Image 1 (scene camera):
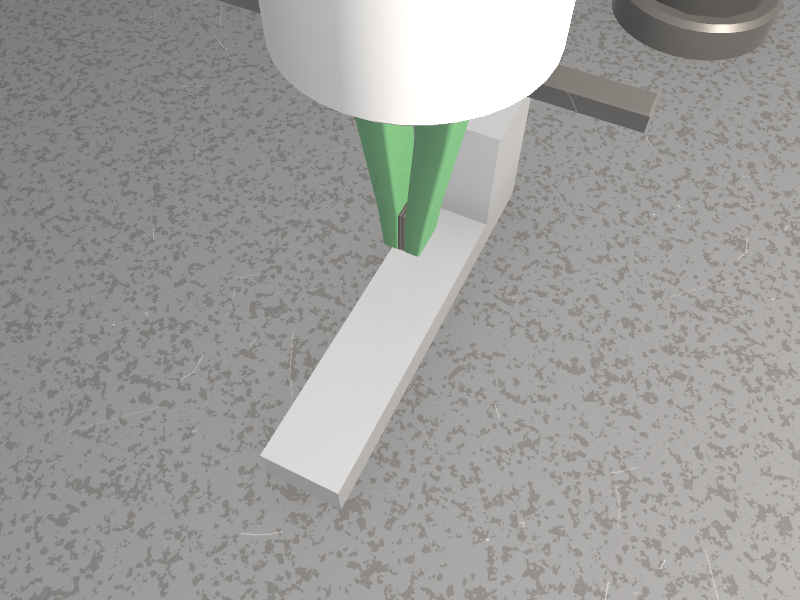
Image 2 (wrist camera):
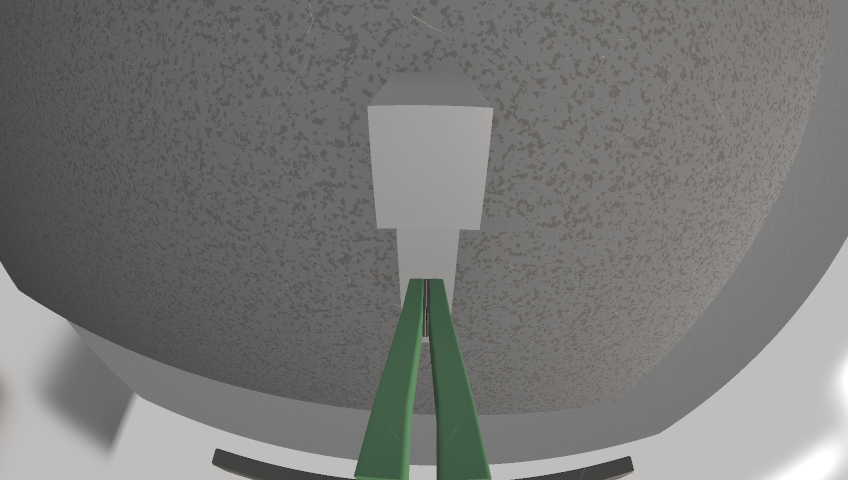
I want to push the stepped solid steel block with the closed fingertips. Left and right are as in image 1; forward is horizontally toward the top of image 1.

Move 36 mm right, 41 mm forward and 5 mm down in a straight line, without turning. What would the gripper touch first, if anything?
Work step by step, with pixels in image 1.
Path of the gripper's tip: (410, 235) to (498, 164)
Height above the table: 47 mm to 42 mm
After 38 mm, a finger hits the stepped solid steel block at (480, 132).
Answer: The stepped solid steel block
